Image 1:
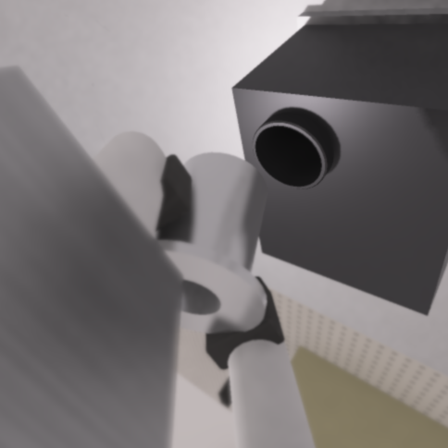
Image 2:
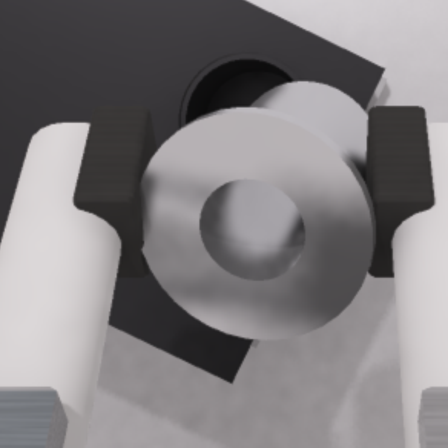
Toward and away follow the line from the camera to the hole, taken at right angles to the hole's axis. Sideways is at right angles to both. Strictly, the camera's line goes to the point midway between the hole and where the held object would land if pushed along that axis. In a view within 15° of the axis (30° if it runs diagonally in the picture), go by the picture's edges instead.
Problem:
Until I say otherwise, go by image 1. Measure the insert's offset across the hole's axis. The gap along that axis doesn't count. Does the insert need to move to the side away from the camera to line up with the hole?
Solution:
Yes
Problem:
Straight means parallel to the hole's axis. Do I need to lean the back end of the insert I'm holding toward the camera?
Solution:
No.
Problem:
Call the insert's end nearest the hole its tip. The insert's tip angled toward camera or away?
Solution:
away
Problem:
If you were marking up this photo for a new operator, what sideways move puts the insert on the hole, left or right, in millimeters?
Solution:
Right, 7.1 mm
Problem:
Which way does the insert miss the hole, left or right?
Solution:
left
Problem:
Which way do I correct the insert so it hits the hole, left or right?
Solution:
right
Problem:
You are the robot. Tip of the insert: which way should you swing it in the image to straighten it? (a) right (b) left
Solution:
a
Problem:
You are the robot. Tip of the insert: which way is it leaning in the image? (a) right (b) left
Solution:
b
